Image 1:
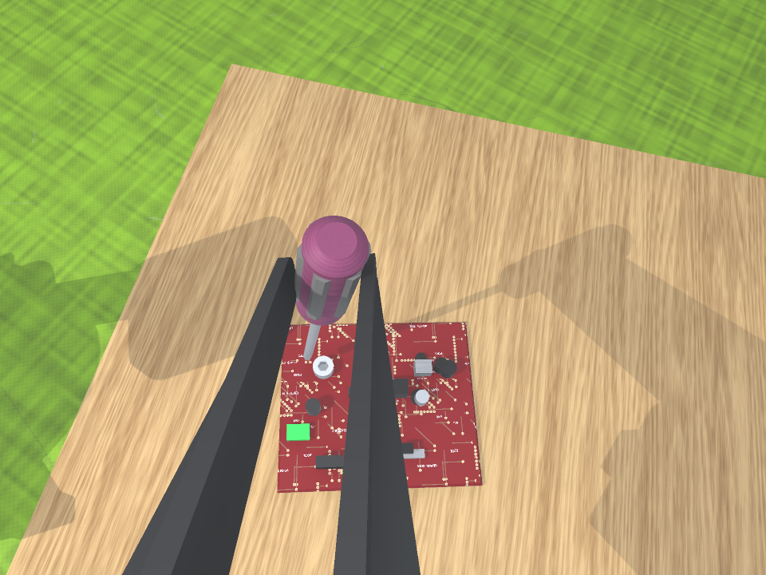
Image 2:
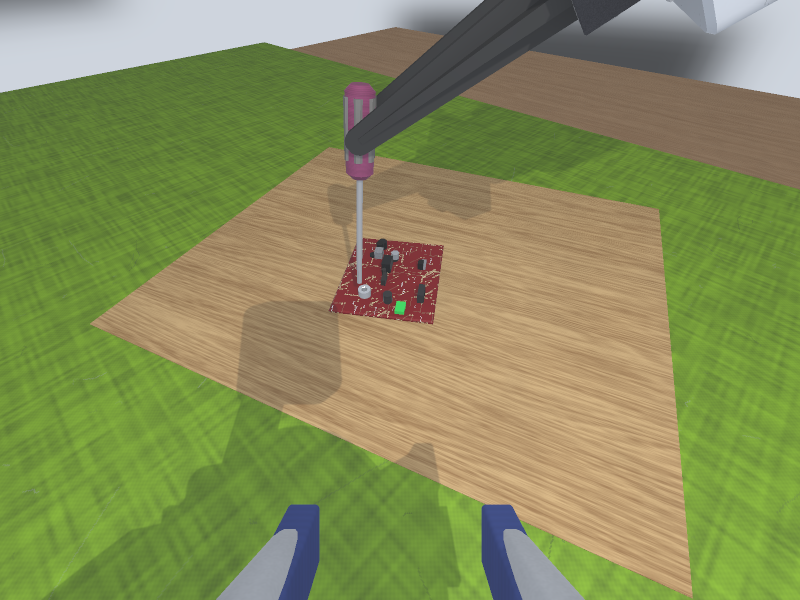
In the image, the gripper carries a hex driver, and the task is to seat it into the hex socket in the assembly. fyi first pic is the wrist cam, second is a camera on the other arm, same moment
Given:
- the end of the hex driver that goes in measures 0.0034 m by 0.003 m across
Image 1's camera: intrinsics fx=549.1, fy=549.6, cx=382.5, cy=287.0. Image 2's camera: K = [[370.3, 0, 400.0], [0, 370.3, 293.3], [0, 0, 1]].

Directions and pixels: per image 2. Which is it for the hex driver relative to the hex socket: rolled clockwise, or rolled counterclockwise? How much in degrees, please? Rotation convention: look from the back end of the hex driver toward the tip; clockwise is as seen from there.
Hard to tell from this view: probably between 25.0° clockwise and 5.0° counterclockwise. A closer look or another angle would help.
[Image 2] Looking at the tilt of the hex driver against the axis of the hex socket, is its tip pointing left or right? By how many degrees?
left, 5.7°
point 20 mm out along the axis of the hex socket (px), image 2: (361, 266)
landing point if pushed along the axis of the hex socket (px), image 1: (309, 363)
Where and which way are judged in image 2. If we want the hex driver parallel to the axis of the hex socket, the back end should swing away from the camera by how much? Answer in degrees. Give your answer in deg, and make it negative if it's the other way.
-5.5
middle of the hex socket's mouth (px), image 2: (364, 289)
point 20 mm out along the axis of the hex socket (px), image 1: (321, 352)
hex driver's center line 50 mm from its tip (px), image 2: (359, 212)
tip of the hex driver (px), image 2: (359, 282)
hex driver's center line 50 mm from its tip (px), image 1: (316, 322)
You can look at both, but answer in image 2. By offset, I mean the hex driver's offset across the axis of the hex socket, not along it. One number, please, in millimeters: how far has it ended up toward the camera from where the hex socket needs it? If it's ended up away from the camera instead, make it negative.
+5.2 mm
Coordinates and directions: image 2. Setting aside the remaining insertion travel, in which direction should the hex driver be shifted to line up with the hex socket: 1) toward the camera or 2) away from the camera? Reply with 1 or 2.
2
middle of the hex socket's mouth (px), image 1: (323, 365)
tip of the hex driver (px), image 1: (307, 356)
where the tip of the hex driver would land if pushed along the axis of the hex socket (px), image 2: (360, 294)
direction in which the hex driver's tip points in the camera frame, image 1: [-0.18, 0.33, 0.93]
